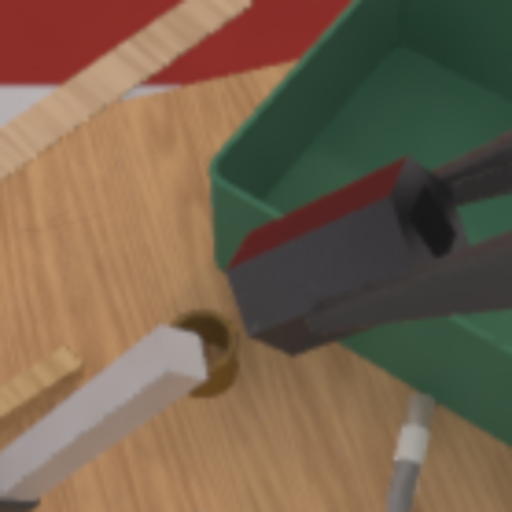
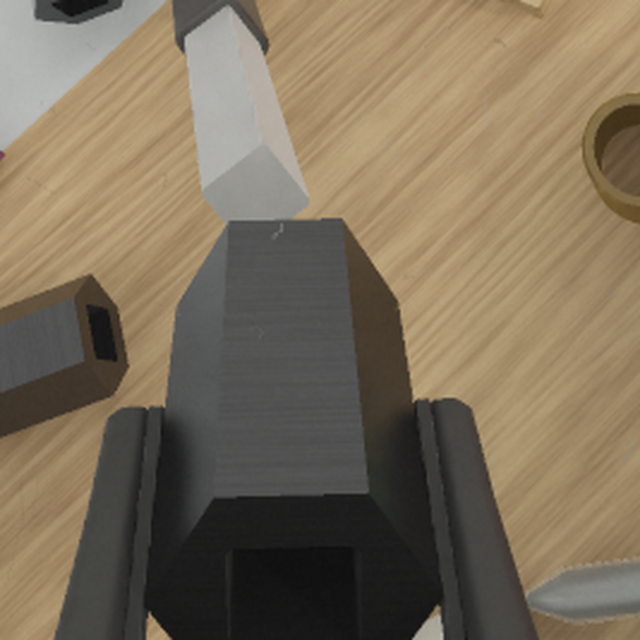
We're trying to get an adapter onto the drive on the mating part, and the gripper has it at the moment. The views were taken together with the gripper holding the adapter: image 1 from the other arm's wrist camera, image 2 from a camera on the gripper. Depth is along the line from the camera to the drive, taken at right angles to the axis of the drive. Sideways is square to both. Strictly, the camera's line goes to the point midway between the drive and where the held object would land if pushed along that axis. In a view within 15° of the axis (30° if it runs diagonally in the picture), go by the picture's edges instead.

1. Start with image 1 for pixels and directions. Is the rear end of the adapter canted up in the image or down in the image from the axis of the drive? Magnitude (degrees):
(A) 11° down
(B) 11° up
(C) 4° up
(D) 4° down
A
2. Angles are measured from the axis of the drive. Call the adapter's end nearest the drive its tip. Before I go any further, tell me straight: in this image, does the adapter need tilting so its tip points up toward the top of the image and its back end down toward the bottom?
No
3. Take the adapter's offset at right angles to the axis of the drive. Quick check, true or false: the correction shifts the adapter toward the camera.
True
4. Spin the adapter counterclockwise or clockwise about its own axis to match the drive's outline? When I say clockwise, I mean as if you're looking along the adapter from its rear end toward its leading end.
counterclockwise
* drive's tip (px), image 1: [183, 352]
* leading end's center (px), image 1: [269, 295]
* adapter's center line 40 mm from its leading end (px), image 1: [419, 232]
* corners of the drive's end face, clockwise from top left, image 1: [158, 324], [199, 335], [207, 380], [166, 370]
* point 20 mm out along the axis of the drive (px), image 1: [237, 312]
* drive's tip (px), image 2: [256, 197]
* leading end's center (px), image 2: [287, 301]
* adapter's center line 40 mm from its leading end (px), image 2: [293, 570]
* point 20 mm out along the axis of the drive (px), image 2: [269, 258]
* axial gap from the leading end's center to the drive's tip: 28.6 mm
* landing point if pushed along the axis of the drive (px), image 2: [265, 207]
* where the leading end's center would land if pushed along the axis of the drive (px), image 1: [190, 353]
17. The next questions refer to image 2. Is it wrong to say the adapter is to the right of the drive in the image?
No
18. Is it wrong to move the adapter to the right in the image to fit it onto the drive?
Yes
